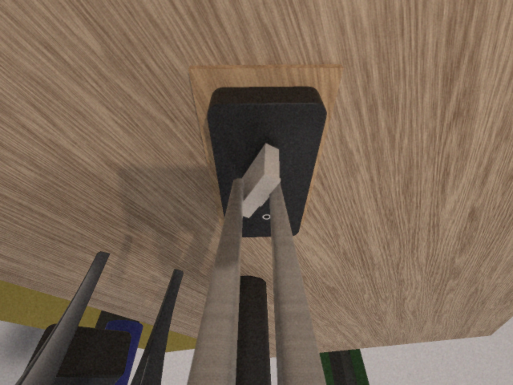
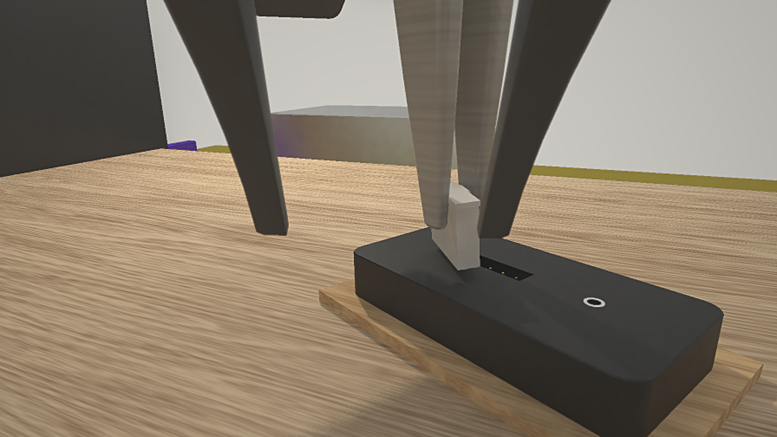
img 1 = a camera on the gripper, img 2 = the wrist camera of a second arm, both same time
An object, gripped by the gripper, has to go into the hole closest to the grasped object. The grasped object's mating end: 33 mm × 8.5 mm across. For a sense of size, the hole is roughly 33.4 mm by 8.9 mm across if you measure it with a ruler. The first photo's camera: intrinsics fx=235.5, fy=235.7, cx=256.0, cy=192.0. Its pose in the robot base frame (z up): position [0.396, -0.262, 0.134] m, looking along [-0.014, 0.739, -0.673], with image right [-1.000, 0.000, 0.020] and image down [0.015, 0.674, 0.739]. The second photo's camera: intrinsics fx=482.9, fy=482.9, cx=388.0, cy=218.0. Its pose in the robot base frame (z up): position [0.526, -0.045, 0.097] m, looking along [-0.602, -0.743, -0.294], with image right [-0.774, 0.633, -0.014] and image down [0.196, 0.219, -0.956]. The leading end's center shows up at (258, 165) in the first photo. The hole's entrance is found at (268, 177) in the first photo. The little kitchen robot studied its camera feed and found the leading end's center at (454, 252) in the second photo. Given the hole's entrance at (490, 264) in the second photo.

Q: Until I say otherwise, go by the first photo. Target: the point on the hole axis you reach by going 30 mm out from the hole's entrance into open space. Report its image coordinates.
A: (271, 215)

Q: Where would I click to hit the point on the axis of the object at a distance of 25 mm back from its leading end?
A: (255, 196)

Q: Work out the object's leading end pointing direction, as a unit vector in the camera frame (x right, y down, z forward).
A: [0.06, -0.73, 0.68]

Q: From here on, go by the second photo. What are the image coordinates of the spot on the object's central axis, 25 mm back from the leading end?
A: (451, 192)

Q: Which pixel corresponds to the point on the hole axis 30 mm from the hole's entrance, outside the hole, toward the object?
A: (494, 189)

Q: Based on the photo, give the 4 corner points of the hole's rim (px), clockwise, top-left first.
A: (451, 255), (466, 250), (534, 274), (519, 281)

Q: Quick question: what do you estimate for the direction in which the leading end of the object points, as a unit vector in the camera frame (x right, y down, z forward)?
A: [0.08, 0.94, 0.33]

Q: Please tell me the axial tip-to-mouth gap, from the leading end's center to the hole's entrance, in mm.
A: 3.0 mm

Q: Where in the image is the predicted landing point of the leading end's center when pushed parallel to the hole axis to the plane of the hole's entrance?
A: (453, 259)

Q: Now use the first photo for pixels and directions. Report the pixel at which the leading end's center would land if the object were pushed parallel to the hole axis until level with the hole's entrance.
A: (258, 162)

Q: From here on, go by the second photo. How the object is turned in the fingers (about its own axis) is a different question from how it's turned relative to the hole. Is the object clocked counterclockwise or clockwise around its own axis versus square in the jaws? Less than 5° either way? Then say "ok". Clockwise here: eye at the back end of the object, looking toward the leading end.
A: Clockwise

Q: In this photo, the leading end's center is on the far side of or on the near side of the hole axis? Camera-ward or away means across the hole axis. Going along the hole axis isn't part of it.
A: Far side

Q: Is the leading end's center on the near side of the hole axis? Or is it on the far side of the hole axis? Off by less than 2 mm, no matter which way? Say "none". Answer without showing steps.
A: Far side

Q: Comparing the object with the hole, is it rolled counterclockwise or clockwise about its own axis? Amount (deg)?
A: Clockwise, 28°

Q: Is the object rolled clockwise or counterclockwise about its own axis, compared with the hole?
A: Clockwise

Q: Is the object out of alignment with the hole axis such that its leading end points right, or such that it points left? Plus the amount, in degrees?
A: Right, 3°

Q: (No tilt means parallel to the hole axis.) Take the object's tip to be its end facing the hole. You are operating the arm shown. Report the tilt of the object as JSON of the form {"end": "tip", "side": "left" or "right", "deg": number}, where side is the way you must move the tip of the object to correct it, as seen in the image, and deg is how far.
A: {"end": "tip", "side": "left", "deg": 3}

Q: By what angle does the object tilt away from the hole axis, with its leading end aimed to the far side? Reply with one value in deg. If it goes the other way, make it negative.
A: 3

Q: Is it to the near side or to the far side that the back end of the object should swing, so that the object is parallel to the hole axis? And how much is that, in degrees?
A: Far side, 3°
